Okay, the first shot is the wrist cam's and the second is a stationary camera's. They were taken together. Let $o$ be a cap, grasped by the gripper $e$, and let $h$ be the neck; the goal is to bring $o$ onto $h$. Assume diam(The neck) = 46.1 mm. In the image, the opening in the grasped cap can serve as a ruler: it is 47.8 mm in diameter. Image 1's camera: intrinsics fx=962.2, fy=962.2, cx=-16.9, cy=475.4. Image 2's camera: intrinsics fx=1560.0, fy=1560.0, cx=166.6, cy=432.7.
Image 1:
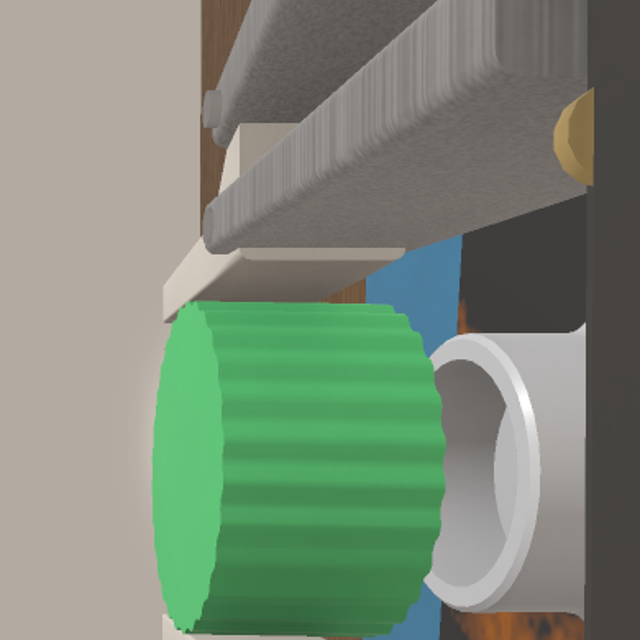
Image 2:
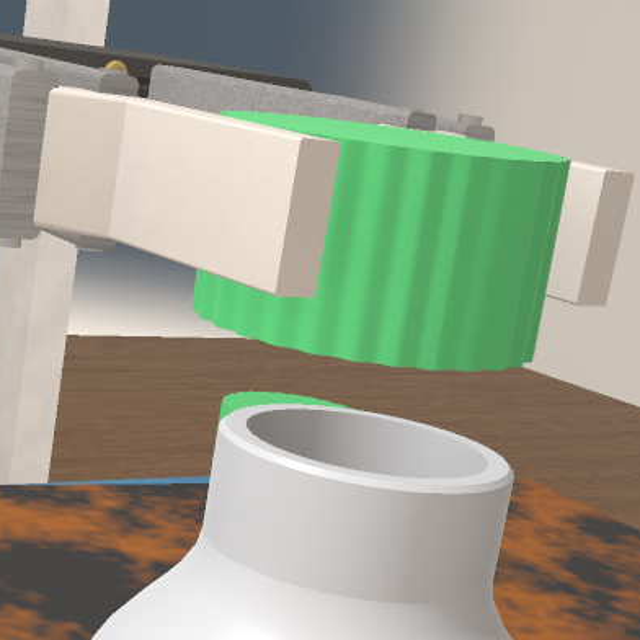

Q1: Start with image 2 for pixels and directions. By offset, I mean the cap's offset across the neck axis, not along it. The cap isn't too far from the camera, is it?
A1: Yes, it is.
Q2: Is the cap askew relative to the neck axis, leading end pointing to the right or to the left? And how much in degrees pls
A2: 0.8 degrees right
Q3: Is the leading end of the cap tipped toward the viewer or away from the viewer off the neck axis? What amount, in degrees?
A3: 0.8 degrees away
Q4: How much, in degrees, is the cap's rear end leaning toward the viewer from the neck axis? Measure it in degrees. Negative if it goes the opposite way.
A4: 0.8
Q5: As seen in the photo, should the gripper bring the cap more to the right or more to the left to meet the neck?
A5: It should bring it more to the right.
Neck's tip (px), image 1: [454, 473]
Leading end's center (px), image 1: [366, 470]
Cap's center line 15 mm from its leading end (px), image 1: [273, 469]
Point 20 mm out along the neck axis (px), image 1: [334, 473]
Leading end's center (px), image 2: [361, 328]
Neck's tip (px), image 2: [366, 441]
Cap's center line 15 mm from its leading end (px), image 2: [376, 232]
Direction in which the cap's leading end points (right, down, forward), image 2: [-0.13, 0.96, 0.25]
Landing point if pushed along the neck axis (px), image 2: [342, 432]
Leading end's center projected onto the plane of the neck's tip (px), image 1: [469, 470]
